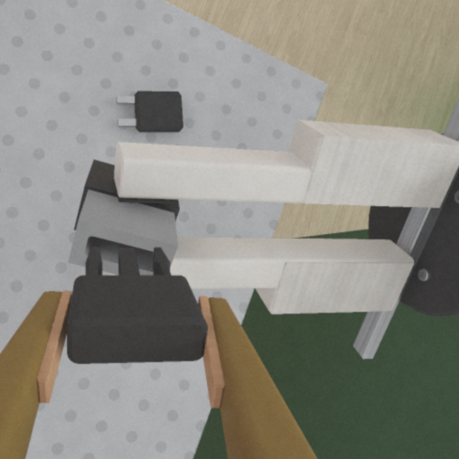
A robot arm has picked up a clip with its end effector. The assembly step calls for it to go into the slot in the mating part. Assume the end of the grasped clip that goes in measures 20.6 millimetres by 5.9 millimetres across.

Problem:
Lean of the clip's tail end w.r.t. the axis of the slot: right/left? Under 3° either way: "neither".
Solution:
right

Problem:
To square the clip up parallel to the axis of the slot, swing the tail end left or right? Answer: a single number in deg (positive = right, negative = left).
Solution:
-5

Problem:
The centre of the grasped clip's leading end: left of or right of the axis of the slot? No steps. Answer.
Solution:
right

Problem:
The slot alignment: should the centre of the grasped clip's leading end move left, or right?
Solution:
left

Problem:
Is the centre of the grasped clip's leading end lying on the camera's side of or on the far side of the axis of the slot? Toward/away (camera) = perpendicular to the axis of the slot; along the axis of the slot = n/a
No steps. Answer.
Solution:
camera's side

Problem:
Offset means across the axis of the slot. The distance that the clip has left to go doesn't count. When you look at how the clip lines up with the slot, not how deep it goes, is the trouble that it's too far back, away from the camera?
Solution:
No
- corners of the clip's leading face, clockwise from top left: (90, 246), (161, 247), (160, 267), (90, 267)
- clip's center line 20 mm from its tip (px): (130, 288)
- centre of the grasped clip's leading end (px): (126, 257)
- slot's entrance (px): (122, 254)

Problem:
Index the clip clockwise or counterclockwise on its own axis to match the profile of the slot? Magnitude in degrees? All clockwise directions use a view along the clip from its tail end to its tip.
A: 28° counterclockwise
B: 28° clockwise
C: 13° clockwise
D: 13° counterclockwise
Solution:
C

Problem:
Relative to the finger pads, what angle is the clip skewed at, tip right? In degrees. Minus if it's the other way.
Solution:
-5
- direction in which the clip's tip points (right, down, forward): [-0.12, -0.29, 0.95]

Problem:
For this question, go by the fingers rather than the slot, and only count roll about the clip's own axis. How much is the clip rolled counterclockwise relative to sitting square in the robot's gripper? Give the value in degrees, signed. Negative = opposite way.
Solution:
0
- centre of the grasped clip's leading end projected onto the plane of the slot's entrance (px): (127, 240)

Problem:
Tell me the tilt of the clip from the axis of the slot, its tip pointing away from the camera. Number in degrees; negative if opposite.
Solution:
10

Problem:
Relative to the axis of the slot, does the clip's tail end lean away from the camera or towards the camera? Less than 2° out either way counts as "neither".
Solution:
towards
